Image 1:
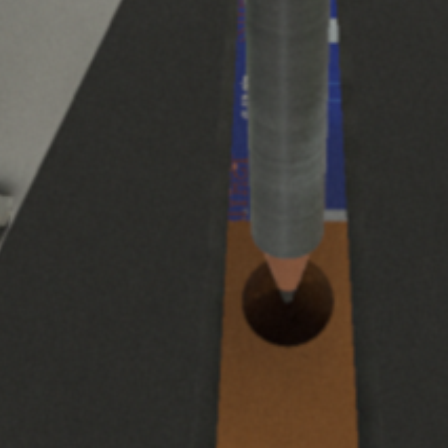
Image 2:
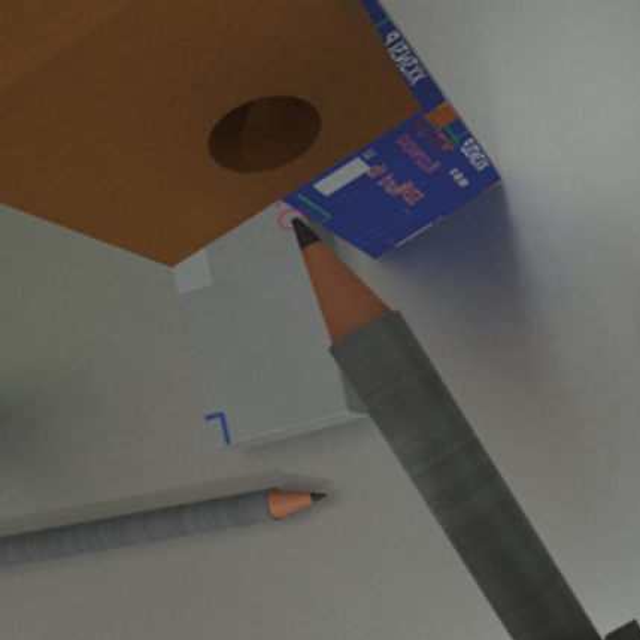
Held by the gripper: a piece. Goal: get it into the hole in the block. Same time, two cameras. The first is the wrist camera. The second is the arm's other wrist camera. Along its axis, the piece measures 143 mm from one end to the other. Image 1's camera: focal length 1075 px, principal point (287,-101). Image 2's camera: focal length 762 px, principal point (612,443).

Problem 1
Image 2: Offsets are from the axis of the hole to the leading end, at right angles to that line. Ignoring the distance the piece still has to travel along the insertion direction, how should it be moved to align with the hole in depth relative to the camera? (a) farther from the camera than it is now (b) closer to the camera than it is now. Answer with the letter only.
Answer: a

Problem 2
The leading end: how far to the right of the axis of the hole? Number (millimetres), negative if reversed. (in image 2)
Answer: -2

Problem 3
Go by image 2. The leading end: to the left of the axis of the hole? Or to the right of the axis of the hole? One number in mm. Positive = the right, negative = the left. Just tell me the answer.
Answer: -2

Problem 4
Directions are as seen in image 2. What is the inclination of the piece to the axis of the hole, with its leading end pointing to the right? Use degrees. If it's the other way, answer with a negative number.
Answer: -4

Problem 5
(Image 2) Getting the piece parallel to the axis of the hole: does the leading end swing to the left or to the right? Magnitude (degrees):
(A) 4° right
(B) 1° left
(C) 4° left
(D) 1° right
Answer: A

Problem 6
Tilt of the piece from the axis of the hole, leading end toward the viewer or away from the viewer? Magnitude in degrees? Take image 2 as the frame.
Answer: 13° toward

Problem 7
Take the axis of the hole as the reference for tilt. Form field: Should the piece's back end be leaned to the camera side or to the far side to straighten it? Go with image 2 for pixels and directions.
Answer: The back end should be leaned 13° to the camera side.

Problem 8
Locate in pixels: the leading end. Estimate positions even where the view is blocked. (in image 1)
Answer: (287,298)

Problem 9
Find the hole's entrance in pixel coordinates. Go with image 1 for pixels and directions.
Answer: (287,300)

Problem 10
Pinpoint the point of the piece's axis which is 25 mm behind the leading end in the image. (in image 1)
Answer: (287,198)

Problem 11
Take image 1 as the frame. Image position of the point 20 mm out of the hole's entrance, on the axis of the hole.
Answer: (287,252)

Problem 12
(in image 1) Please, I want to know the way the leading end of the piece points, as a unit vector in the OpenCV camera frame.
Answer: [0.00, 0.83, 0.56]

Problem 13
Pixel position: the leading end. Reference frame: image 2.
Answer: (294,219)

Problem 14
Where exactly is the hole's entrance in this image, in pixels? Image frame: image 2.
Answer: (266,136)

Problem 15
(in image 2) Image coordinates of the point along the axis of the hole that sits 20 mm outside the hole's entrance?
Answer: (326,248)

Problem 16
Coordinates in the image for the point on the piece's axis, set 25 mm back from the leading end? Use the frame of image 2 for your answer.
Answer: (391,374)

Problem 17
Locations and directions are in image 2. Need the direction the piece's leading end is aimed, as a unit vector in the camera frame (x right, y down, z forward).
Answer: [-0.50, -0.85, -0.14]

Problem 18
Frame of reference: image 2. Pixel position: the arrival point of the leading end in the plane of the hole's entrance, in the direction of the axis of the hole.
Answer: (238,114)

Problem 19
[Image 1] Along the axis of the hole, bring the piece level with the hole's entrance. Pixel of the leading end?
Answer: (287,338)

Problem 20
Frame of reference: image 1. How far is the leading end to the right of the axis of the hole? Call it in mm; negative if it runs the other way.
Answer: 0
